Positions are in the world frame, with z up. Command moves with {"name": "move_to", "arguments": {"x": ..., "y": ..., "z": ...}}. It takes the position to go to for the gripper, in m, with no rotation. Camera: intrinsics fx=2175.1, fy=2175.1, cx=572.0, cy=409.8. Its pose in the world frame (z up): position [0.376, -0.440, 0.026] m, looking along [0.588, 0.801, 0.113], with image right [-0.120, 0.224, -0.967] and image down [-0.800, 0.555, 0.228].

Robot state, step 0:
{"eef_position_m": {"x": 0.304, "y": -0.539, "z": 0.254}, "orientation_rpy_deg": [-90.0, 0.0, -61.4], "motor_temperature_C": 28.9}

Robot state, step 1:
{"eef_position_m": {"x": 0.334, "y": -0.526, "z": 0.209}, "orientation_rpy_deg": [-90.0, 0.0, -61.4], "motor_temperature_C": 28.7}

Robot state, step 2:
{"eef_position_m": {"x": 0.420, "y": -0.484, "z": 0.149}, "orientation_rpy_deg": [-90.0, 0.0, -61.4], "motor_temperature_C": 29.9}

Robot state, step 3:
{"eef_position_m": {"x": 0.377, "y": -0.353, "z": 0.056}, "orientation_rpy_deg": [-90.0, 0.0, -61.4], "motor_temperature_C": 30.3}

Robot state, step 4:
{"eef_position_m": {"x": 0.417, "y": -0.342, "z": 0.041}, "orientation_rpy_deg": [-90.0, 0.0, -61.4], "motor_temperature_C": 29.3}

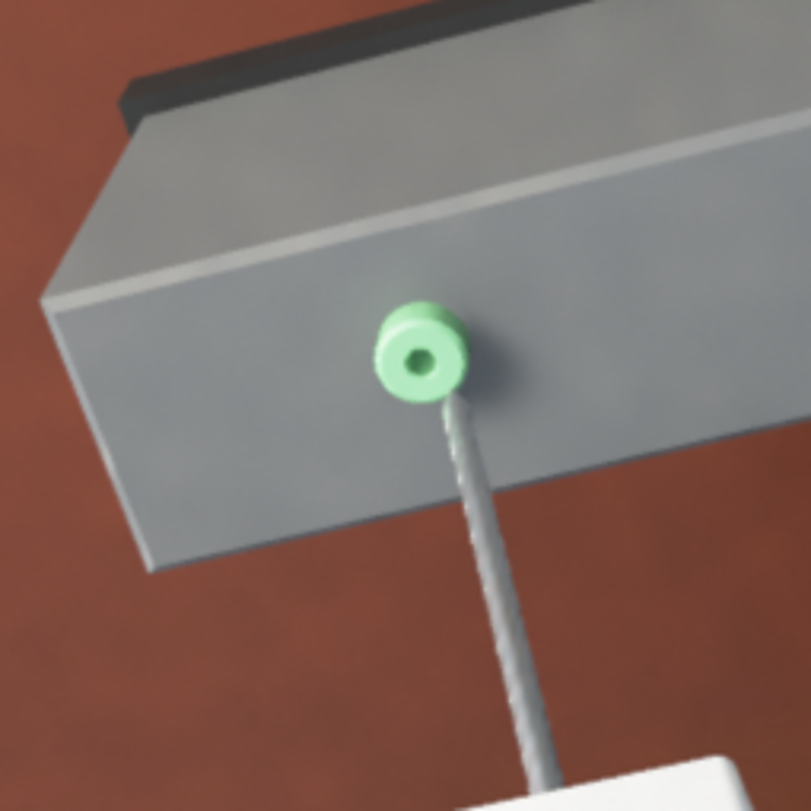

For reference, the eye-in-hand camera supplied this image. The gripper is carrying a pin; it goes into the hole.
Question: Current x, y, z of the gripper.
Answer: {"x": 0.417, "y": -0.342, "z": 0.041}
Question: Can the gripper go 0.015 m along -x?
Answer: {"name": "move_to", "arguments": {"x": 0.402, "y": -0.342, "z": 0.041}}
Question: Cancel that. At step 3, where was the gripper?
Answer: {"x": 0.377, "y": -0.353, "z": 0.056}
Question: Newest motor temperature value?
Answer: 29.3 C
